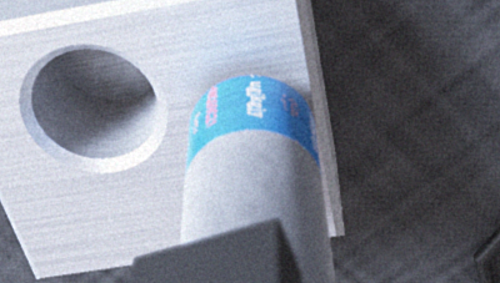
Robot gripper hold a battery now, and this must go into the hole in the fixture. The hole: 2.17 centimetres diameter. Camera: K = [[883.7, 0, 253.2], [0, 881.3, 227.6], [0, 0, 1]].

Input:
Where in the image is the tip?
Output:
(251, 129)
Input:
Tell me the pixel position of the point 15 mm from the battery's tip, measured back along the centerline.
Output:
(253, 182)
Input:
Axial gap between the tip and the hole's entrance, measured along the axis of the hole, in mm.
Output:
3.0 mm
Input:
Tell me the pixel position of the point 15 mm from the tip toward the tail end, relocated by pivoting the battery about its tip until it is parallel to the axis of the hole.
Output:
(250, 180)
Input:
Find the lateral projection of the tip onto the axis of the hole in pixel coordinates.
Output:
(90, 120)
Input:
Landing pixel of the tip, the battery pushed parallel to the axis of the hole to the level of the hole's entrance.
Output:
(252, 120)
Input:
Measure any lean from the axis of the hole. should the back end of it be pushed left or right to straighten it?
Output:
left
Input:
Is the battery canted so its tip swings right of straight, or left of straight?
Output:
Left
